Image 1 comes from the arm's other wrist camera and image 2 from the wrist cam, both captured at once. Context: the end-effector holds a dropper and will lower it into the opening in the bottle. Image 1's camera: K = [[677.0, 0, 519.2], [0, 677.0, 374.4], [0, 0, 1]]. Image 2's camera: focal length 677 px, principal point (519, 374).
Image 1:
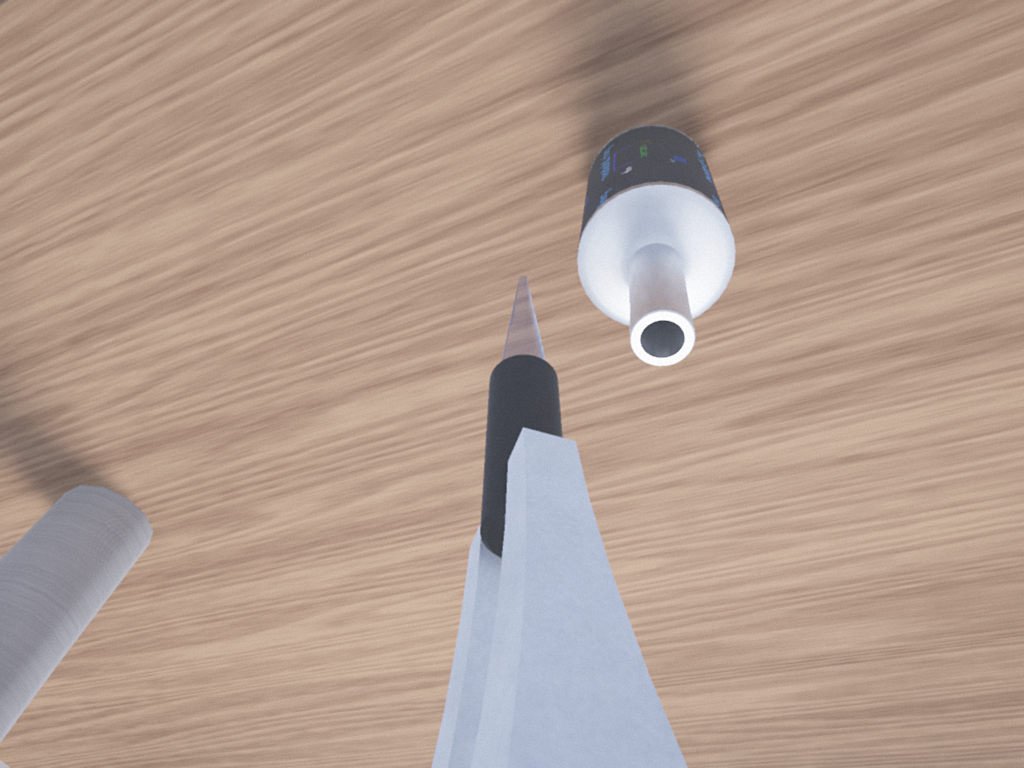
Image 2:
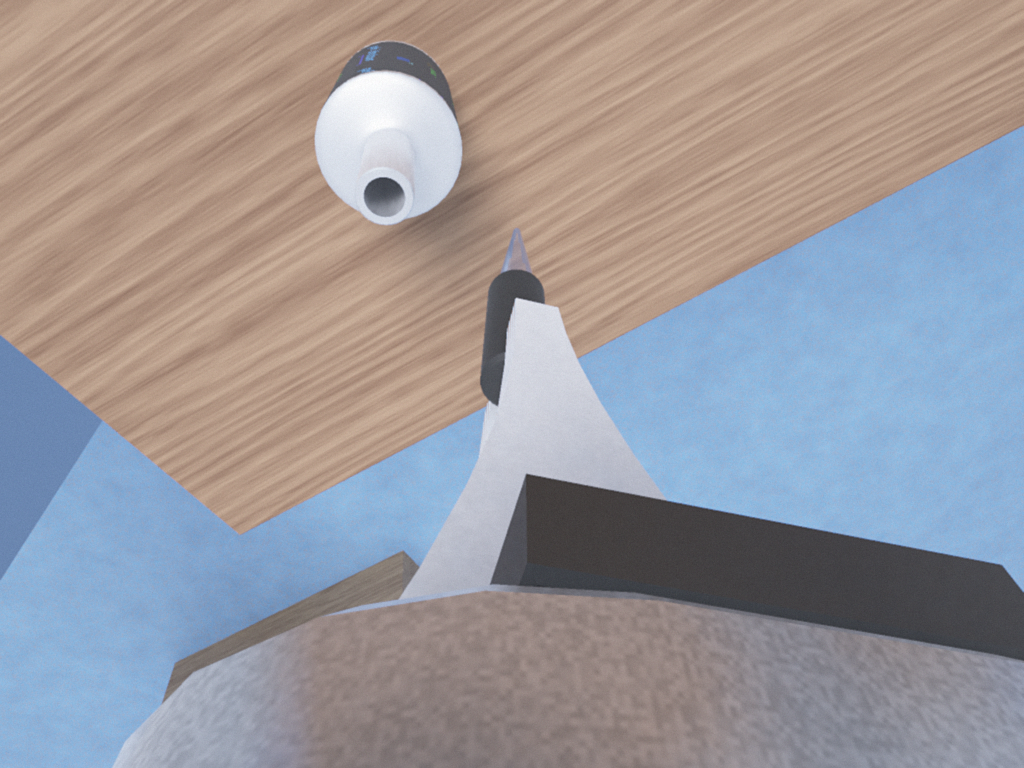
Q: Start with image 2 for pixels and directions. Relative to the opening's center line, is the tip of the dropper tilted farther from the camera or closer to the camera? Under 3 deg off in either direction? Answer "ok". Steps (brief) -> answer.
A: If it were straight, the dropper would be seen about 22° from end-on
It's seen about 20° from end-on
Its back end leans 22 - 20 = 2° closer to the camera, so its tip points farther from the camera
Answer: ok

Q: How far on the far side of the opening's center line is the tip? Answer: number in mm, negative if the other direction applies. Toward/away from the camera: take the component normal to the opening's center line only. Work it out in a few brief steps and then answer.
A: Image 2: tip at (516, 231), opening at (384, 197)
Image 1: tip at (522, 279), opening at (662, 339)
Let g be the gap along the axis, d the offset away from image 2's camera, and s the offset to the right in image 2
s ≈ 35.5 mm
In image 2 it looks 3.4 mm out along the axis: 0.32 g + 0.91 d - 0.27 s = 3.4
In image 1 it looks -18.2 mm out along the axis: 0.5 g - 0.85 d - 0.18 s = -18.2
Solving: g = 0.4 mm, d = 14.1 mm
Answer: 14.1

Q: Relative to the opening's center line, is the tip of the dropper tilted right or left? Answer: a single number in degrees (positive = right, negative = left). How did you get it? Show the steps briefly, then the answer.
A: Tip at (516, 231)
30 mm back along its center line: (516, 272)
If it were straight, that would be at (531, 275)
The difference has a component of 15.1 px left
At about 3.96 px/mm, that's 15.1 / 3.96 = 3.8 mm
Its back end leans asin(3.8 / 30) = 7° that way, so its tip points right
Answer: 7
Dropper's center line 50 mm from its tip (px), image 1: (523, 404)
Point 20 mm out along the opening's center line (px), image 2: (381, 223)
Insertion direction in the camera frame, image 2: [-0.13, -0.54, 0.83]
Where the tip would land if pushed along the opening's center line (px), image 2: (516, 231)
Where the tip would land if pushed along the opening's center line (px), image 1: (523, 278)
